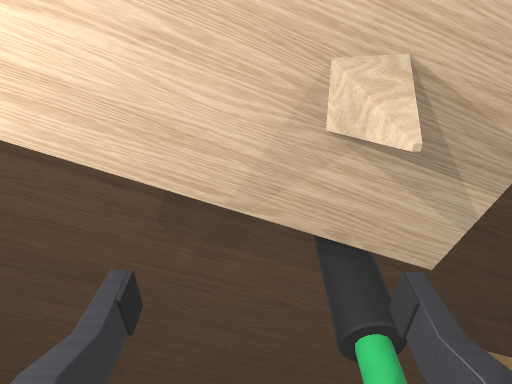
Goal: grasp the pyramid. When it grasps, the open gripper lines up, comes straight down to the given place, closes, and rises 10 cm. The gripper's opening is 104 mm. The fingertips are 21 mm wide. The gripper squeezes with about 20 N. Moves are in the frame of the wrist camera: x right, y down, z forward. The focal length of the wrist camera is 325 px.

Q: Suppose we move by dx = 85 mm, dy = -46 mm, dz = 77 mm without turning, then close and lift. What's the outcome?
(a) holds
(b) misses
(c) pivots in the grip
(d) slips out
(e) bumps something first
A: b

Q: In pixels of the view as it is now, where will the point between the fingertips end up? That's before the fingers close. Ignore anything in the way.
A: (395, 181)

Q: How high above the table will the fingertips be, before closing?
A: 90 mm
